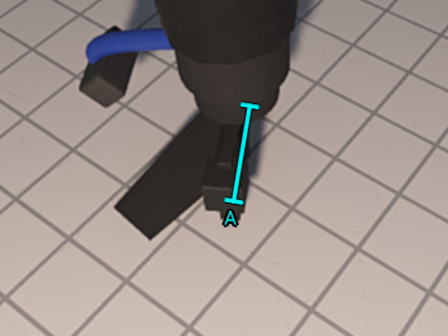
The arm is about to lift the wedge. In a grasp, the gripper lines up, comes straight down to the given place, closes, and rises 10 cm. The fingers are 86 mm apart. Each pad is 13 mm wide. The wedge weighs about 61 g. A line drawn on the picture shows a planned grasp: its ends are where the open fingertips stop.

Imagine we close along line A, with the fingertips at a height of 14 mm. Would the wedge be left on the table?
Yes
